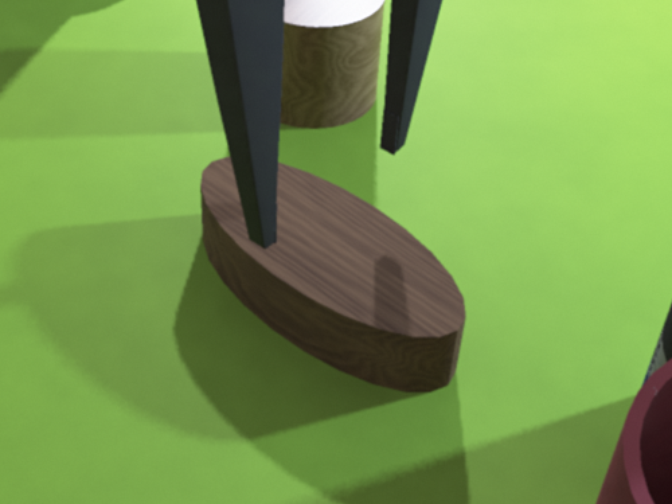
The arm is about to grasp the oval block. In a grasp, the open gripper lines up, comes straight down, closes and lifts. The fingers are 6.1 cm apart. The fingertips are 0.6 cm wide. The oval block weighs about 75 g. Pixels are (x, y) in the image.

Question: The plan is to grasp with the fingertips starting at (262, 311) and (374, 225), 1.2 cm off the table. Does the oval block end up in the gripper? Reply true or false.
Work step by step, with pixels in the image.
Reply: Way in: clear.
The fingers overlap it by 1.5 cm from their tips.
Width at the pads: 4.9 cm
Once gripped, the pads press on it head-on.
Weight: about 75 g
Center of mass: (323, 267), 0.2 cm horizontally from the middle of where it's gripped
The pads can hold that.
Answer: true
